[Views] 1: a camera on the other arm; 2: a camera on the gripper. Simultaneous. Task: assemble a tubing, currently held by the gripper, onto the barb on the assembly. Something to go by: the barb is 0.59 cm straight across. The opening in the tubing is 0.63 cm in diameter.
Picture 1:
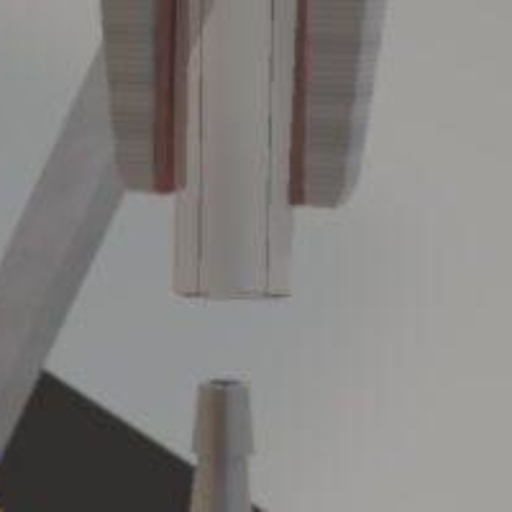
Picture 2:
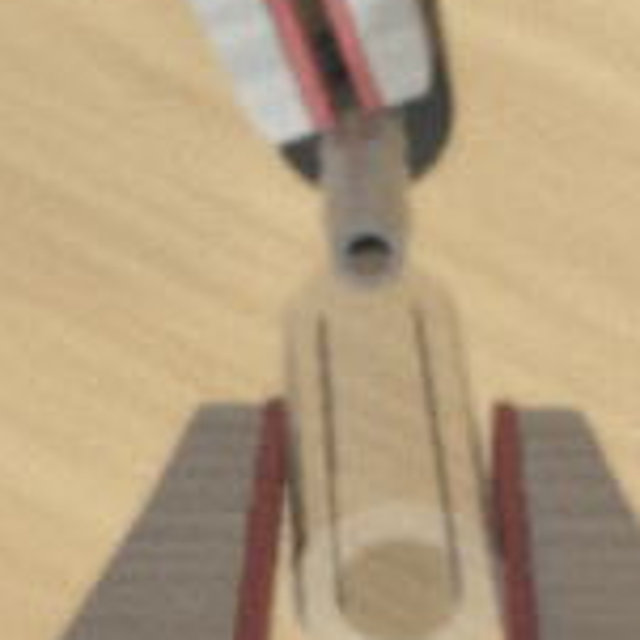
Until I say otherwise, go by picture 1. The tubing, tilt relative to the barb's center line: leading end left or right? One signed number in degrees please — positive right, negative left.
0
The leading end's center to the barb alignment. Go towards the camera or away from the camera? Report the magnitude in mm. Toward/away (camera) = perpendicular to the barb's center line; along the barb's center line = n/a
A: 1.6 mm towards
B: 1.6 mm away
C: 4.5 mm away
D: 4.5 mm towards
A
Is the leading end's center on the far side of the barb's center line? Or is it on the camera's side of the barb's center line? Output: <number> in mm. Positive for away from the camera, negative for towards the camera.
1.6
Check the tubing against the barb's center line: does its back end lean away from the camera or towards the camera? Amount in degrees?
away, 4°
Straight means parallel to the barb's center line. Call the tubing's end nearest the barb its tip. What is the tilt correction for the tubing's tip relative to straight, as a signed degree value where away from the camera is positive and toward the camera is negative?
+4°
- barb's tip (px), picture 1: [224, 383]
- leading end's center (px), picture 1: [232, 295]
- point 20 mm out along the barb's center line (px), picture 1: [229, 156]
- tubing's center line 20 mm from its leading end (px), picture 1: [236, 64]
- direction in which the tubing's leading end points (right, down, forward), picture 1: [-0.01, 0.97, 0.24]
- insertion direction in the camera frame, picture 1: [-0.02, 0.95, 0.31]
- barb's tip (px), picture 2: [368, 256]
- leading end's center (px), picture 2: [370, 331]
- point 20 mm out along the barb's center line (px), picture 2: [375, 392]
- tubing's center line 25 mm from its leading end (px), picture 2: [395, 558]
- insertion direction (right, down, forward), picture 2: [0.02, -0.43, 0.90]
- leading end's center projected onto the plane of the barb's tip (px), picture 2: [368, 281]
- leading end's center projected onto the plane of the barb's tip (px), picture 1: [230, 379]
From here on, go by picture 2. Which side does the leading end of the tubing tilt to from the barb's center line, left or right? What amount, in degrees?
left, 2°
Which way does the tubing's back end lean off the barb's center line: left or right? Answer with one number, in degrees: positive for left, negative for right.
-2
